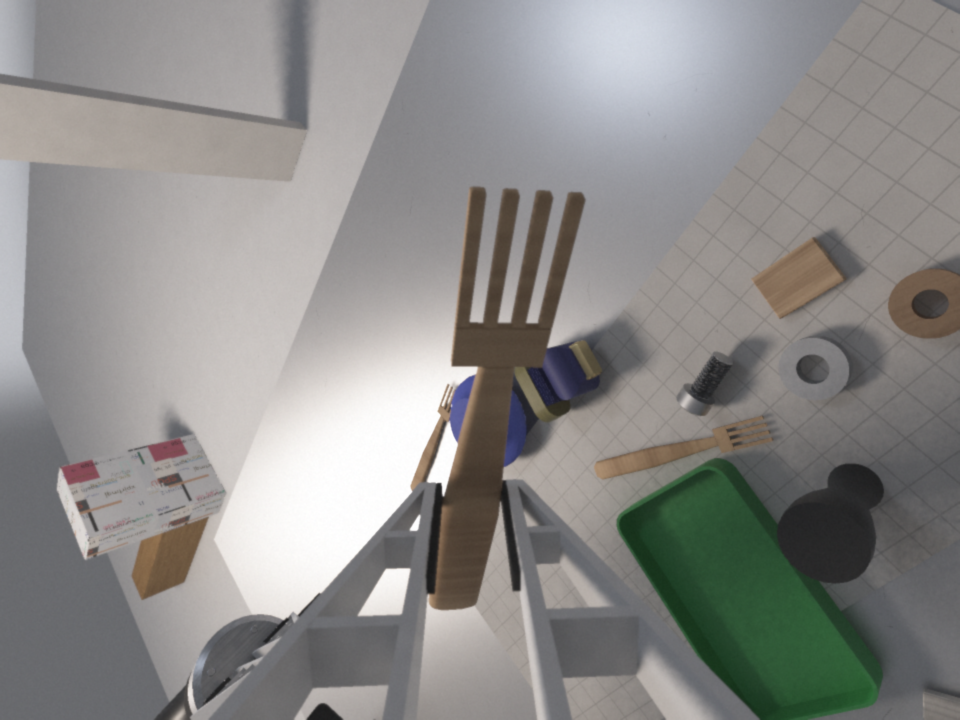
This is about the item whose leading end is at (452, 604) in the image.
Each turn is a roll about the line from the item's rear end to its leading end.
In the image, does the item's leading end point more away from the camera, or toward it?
Away
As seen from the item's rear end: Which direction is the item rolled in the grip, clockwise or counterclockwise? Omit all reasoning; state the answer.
Counterclockwise
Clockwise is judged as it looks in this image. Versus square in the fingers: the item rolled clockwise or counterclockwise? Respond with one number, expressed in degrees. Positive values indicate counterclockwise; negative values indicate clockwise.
+5
